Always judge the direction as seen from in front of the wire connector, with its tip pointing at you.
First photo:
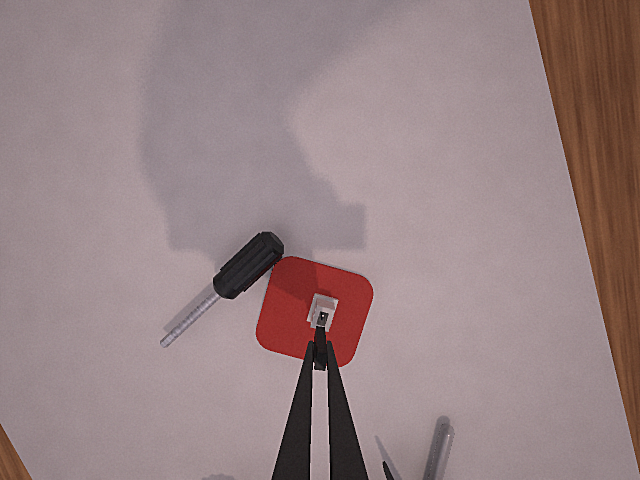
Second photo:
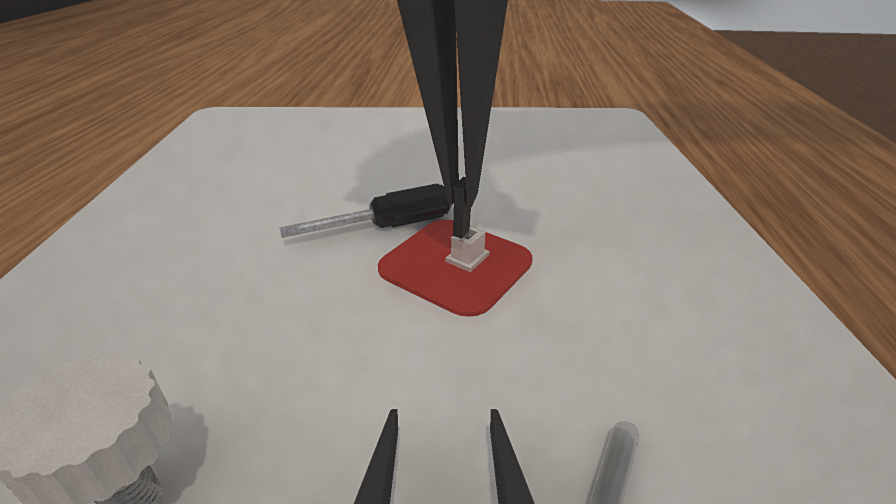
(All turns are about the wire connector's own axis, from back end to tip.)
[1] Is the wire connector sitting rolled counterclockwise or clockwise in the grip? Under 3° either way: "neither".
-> Counterclockwise
